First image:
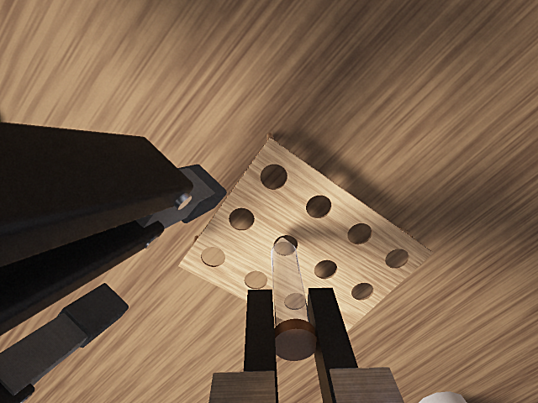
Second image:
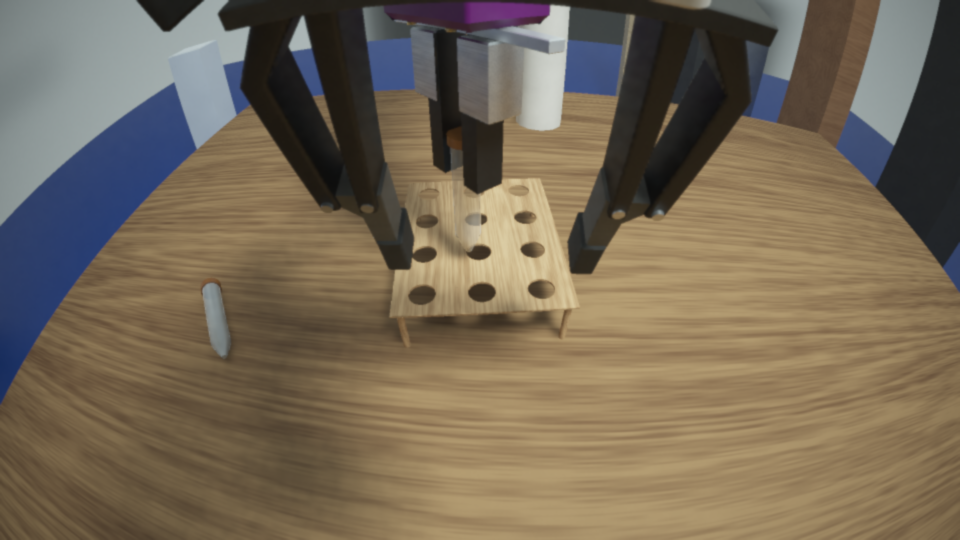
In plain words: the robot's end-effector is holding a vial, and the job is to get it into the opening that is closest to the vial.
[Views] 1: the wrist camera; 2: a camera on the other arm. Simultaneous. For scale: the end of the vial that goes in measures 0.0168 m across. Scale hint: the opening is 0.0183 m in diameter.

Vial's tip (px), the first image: (282,240)
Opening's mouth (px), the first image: (285,245)
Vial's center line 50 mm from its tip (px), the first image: (288,288)
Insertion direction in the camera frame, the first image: [-0.03, -0.42, 0.91]
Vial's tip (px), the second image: (468,249)
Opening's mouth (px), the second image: (478,251)
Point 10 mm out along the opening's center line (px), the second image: (478,241)
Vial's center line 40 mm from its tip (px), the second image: (466,201)
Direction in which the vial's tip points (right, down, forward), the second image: [0.01, 0.73, 0.68]
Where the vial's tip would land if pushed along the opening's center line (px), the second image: (469,261)
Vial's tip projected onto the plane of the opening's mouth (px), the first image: (281,232)
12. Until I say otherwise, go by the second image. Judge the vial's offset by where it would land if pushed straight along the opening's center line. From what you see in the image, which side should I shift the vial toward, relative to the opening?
The right
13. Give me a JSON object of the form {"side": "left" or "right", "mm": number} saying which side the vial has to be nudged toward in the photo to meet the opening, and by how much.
{"side": "right", "mm": 7}
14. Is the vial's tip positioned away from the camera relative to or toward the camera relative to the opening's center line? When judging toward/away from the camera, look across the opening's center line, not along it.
Toward
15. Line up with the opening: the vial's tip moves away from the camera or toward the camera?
Away
